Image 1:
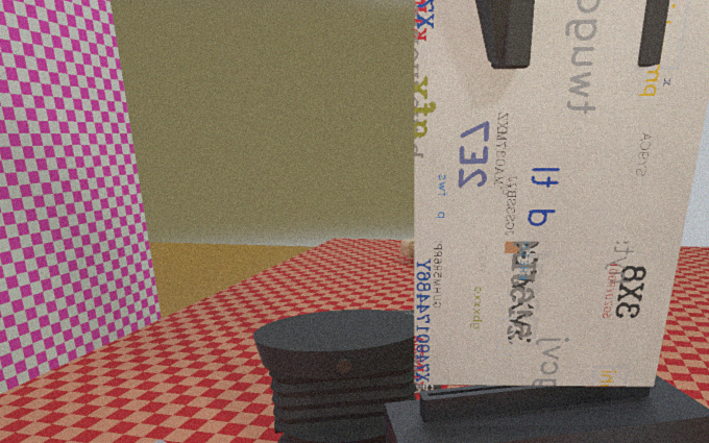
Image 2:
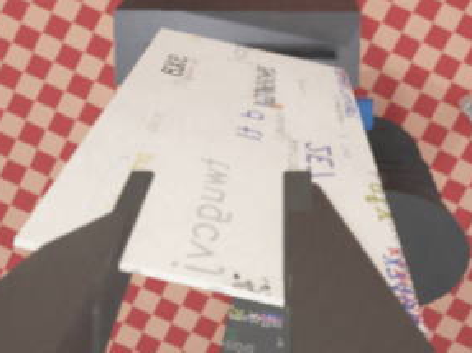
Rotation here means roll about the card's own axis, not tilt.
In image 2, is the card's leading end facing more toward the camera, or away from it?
away

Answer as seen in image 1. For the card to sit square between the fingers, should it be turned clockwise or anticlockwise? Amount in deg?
13 degrees anticlockwise

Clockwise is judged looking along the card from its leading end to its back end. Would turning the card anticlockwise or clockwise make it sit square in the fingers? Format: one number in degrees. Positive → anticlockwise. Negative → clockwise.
-13
